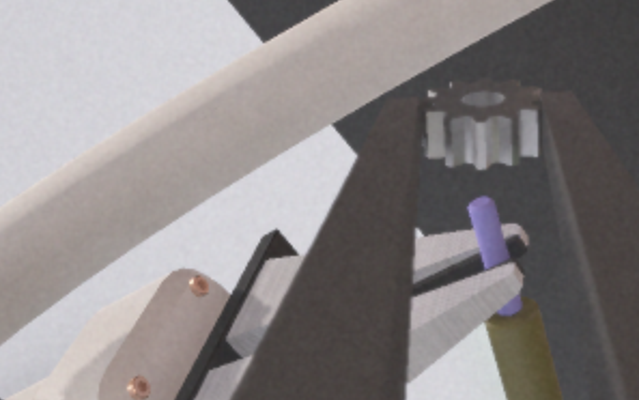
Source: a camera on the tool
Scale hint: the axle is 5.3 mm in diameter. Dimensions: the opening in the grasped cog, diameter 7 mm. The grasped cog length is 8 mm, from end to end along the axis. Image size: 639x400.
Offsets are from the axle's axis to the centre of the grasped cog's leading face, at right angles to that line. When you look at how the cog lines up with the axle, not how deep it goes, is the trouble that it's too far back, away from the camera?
No
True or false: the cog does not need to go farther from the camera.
False
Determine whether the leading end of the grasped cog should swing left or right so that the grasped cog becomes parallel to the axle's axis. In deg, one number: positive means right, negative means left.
+12
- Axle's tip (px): (480, 201)
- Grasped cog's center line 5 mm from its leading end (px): (483, 116)
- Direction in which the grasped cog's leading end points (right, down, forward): [0.02, 0.93, 0.37]
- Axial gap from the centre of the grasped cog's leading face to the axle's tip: 21 mm
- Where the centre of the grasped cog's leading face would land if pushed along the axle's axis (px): (513, 250)
